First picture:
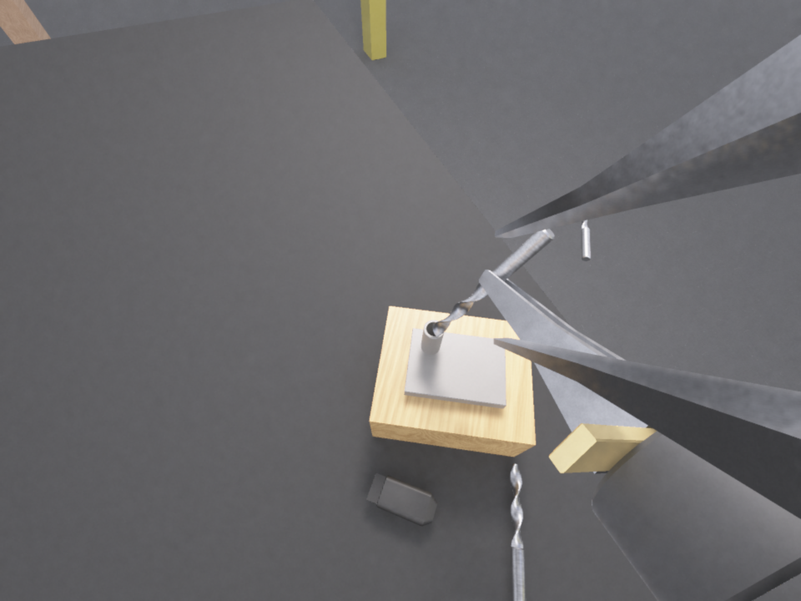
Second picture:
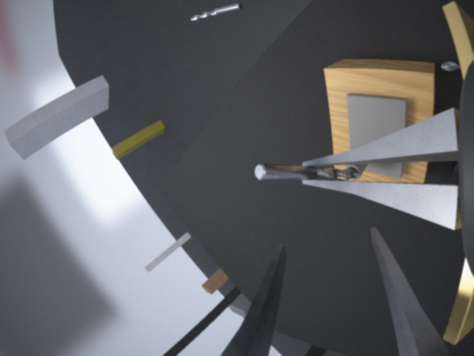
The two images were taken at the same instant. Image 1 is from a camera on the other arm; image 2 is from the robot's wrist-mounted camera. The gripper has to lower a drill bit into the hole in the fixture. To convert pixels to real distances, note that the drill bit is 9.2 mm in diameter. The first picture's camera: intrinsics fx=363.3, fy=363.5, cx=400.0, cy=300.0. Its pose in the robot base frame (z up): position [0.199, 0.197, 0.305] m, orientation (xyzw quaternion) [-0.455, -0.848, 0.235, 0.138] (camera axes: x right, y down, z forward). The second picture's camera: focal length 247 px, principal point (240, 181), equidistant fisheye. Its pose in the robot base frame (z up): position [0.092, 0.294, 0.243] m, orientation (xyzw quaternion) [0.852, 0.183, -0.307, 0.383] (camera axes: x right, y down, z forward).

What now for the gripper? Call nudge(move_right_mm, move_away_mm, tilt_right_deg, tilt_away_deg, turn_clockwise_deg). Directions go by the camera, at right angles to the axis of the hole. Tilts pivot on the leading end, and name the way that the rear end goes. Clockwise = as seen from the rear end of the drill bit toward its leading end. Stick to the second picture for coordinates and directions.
nudge(-2.4, 2.3, 26, 21, 0)
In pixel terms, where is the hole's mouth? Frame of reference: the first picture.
(434, 329)
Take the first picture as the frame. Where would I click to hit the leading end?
(435, 331)
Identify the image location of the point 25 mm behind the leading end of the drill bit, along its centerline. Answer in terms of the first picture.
(458, 311)
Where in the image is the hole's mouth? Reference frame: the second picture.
(352, 172)
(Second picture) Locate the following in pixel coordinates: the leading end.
(354, 174)
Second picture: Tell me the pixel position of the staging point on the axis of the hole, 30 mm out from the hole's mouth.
(338, 192)
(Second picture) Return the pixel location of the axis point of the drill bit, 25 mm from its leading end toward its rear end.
(338, 174)
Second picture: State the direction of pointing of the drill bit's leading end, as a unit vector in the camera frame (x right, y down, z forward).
[0.84, 0.00, 0.54]
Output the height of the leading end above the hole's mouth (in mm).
3
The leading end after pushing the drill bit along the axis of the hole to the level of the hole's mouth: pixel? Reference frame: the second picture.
(356, 172)
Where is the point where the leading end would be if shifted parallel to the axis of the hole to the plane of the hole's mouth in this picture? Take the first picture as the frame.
(435, 333)
